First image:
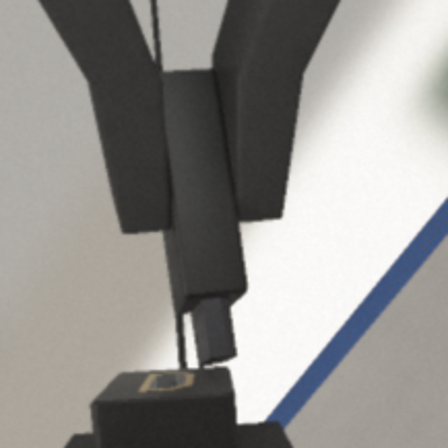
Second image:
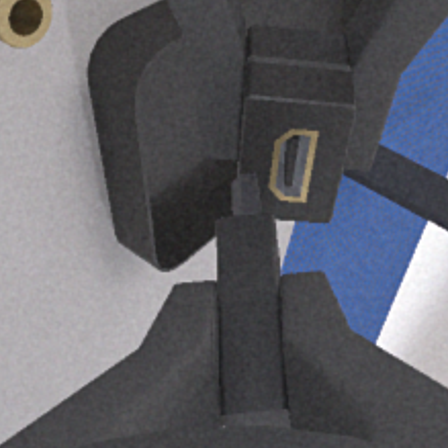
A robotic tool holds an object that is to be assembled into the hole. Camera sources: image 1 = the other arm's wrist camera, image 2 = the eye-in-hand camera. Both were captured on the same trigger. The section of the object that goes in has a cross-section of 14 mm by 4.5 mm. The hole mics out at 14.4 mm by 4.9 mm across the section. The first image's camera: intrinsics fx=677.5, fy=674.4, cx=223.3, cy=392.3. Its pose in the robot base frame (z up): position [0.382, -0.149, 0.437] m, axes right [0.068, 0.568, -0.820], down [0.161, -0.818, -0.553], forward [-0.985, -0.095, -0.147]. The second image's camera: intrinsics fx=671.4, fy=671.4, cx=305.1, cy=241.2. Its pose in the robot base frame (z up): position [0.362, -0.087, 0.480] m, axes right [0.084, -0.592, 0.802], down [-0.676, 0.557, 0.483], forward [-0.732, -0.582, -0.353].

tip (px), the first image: (218, 361)
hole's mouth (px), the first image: (168, 381)
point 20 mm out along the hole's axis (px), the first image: (158, 240)
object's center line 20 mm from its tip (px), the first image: (199, 234)
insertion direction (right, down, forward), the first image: [0.06, 0.98, 0.17]
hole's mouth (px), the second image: (291, 166)
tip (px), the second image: (247, 196)
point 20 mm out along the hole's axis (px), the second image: (294, 251)
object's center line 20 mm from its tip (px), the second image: (252, 295)
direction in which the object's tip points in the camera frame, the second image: [-0.09, -0.85, 0.52]
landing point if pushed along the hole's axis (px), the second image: (247, 190)
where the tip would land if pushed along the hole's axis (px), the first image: (218, 371)
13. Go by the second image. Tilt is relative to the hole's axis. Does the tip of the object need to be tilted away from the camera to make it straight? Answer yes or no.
yes
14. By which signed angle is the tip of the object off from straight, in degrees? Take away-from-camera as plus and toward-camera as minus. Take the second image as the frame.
-11°
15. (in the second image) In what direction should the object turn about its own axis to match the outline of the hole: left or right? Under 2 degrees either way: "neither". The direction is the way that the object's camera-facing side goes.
right
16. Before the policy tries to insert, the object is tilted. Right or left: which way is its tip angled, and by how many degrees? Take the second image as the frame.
Left, 4 degrees
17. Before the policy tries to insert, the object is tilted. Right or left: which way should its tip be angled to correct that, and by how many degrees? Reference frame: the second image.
Right, 4 degrees
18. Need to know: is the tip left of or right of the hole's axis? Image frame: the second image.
left
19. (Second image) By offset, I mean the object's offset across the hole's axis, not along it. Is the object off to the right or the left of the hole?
It's off to the left.
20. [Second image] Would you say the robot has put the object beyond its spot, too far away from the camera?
Yes
